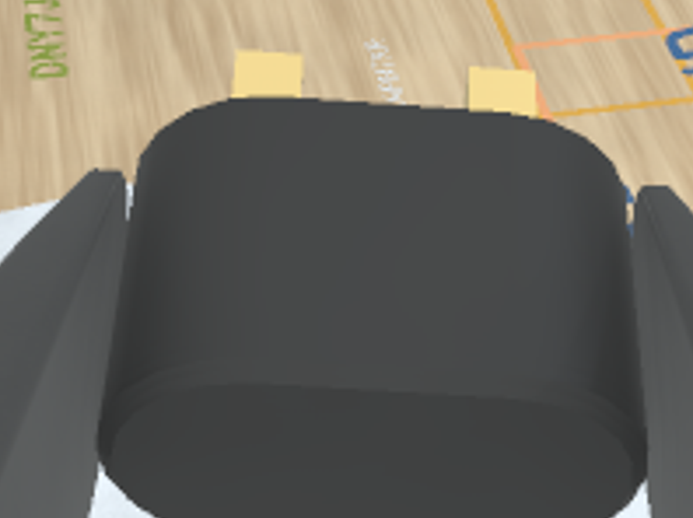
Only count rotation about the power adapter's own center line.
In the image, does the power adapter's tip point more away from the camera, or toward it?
away
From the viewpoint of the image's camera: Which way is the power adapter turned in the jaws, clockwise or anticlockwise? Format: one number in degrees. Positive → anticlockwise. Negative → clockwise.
-3.2
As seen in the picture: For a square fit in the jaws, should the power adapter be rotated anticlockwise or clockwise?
anticlockwise
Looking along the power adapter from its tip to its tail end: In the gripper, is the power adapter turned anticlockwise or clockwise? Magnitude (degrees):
3.2° anticlockwise
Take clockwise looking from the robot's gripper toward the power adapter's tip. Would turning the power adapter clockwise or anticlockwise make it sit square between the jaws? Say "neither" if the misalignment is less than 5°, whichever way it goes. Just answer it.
neither
